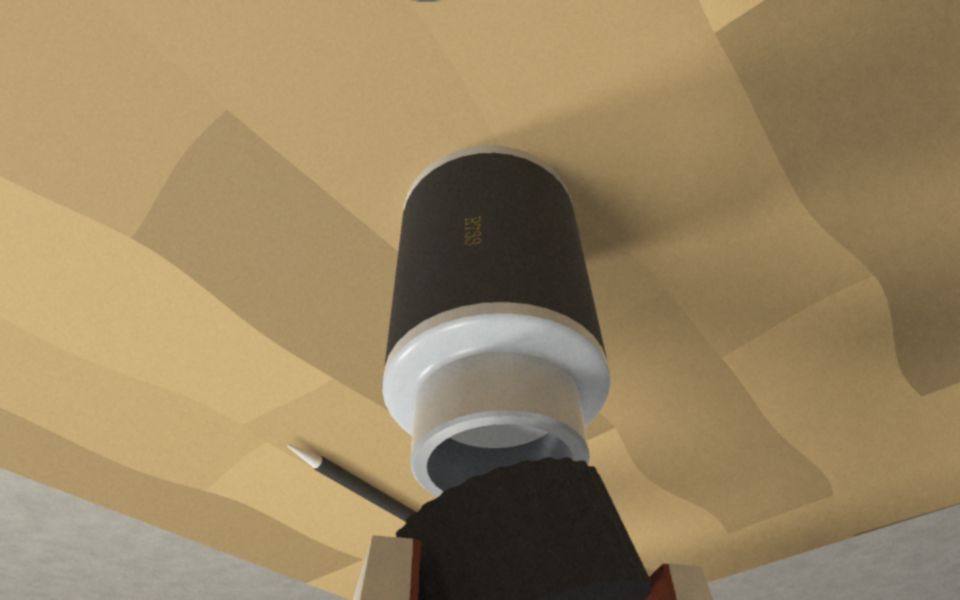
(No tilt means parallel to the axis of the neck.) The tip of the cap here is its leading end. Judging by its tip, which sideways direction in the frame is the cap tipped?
Left
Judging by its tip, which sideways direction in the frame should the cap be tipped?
Right
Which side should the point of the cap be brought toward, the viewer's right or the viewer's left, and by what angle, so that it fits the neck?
The viewer's right, 16°
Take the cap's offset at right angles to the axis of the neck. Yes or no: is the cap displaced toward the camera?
No
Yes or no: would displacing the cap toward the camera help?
Yes
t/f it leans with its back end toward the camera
false
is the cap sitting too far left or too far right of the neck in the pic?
too far left
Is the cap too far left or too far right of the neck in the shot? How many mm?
Left, 0.7 mm
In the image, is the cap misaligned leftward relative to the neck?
Yes
